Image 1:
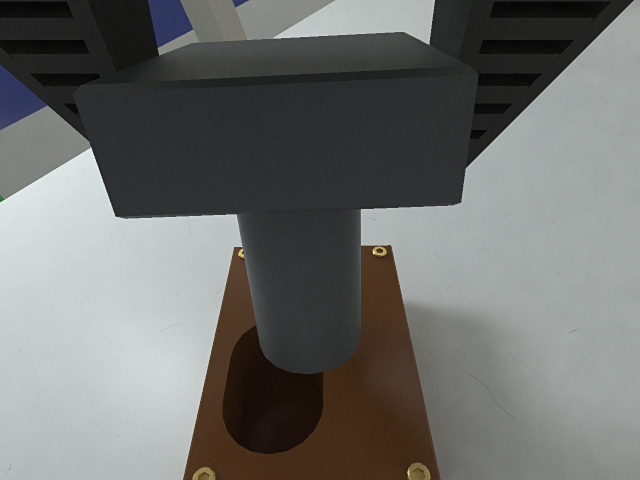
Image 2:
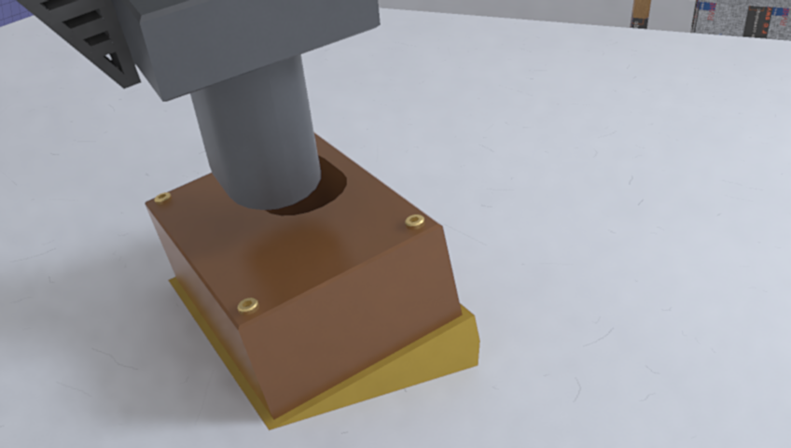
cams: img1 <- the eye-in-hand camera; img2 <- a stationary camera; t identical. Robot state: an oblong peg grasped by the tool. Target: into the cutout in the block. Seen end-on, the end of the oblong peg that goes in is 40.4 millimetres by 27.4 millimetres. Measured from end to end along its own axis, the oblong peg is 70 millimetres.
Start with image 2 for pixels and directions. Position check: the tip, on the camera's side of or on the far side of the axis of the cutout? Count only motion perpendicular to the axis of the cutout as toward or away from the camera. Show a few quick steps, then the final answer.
Image 2: tip at (264, 167), cutout at (294, 182)
Image 1: tip at (311, 315), cutout at (275, 377)
Let g be the gap along the axis, d the offset away from image 2's camera, and s the offset to the right in image 2
s ≈ -7.5 mm
In image 2 it looks 6.8 mm out along the axis: 0.88 g + 0.47 d + 0.01 s = 6.8
In image 1 it looks 14.2 mm out along the axis: 0.49 g - 0.77 d + 0.4 s = 14.2
Solving: g = 14.7 mm, d = -13.0 mm
Final answer: Camera's side
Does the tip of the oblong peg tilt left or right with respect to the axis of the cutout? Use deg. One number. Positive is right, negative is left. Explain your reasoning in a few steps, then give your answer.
Tip at (264, 167)
50 mm back along its center line: (230, 13)
If it were straight, that would be at (209, 6)
The difference has a component of 17.7 px right
At about 3.87 px/mm, that's 17.7 / 3.87 = 4.6 mm
Its back end leans asin(4.6 / 50) = 5° that way, so its tip points left
Final answer: -5
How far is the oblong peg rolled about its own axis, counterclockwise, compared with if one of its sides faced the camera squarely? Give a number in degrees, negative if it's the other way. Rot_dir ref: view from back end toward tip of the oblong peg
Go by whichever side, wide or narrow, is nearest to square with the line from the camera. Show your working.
Across its tip, its midline runs from (220, 184) to (305, 151)
Square to the camera, that would run from (217, 177) to (310, 158)
So it's rolled about 17° counterclockwise
Final answer: +17
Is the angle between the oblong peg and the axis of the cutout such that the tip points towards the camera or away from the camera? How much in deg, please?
Away, 9°
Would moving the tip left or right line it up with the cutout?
Right
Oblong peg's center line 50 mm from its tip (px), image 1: (296, 147)
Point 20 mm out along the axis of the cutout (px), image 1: (269, 337)
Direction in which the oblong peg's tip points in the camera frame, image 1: [0.05, 0.87, 0.50]
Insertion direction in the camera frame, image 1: [0.00, 0.76, 0.65]
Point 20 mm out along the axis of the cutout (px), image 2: (277, 127)
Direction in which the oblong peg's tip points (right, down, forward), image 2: [0.08, 0.75, 0.65]
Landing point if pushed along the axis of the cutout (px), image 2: (277, 209)
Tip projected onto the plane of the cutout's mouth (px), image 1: (312, 345)
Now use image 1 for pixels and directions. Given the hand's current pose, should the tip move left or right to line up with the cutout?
Left
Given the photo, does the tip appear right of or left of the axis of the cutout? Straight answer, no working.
Right
